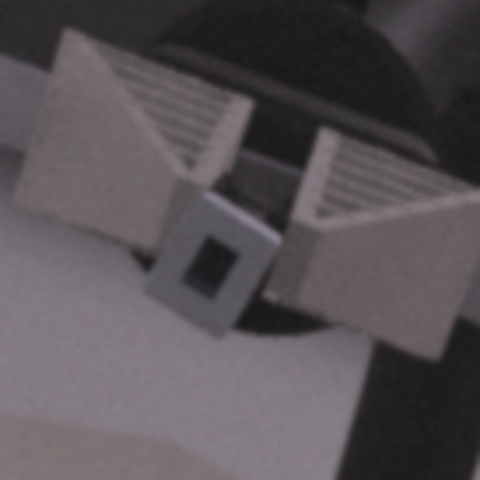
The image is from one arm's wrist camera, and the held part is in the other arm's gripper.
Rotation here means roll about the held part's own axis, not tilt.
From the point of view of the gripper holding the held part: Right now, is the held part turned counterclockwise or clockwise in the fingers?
Counterclockwise
